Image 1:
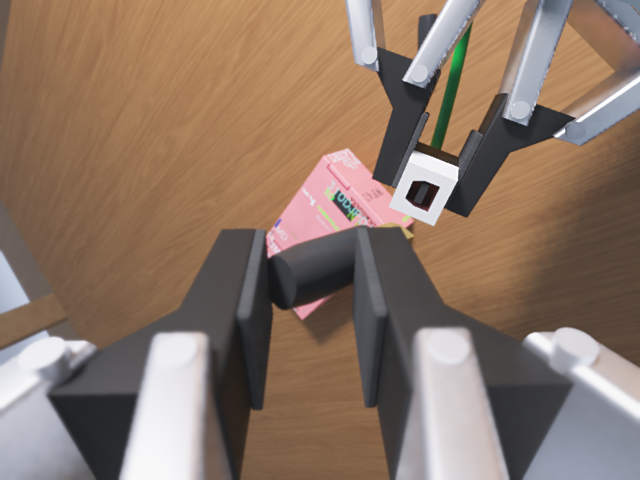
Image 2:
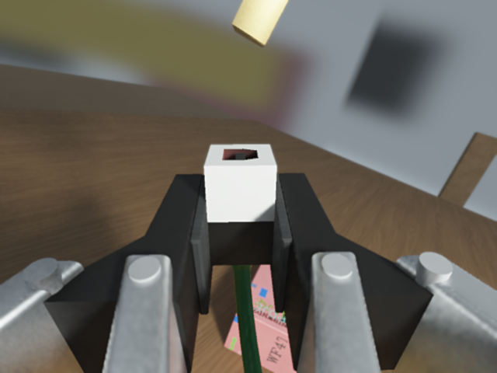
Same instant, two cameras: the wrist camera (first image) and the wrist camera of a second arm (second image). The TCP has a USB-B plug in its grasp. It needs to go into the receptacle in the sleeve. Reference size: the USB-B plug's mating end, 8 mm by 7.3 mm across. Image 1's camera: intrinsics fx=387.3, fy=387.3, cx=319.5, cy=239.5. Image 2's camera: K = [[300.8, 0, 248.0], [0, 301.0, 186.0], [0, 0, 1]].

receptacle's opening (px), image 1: (421, 194)
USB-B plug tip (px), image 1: (397, 239)
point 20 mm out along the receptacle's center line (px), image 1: (412, 222)
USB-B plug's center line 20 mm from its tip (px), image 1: (341, 259)
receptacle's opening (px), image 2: (240, 154)
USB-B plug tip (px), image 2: (248, 37)
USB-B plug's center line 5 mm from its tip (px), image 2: (260, 13)
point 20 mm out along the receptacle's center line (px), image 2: (239, 57)
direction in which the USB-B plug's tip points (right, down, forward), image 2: [-0.49, 0.82, 0.31]
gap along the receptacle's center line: 2.37 cm
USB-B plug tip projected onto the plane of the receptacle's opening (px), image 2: (248, 148)
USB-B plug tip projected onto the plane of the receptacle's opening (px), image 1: (409, 203)
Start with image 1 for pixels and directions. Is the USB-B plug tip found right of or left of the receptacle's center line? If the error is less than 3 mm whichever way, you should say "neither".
neither
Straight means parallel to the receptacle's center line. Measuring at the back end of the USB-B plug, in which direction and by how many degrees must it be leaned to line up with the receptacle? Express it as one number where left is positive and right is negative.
-29.2°
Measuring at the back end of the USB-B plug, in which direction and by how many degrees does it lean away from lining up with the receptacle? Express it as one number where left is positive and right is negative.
+29.2°
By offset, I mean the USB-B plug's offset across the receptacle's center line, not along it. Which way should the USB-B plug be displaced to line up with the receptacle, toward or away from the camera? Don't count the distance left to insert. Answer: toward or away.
toward
